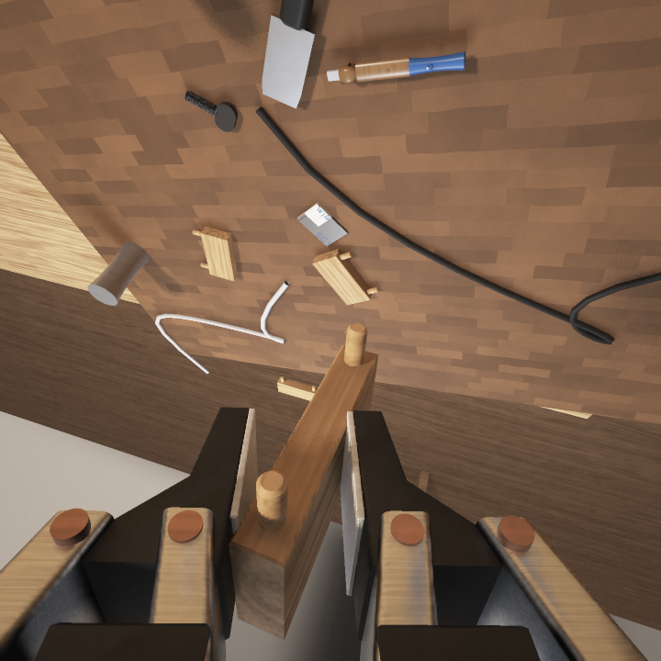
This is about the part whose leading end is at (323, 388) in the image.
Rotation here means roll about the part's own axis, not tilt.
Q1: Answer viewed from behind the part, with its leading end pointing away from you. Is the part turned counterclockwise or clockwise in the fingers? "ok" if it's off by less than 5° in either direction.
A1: Counterclockwise
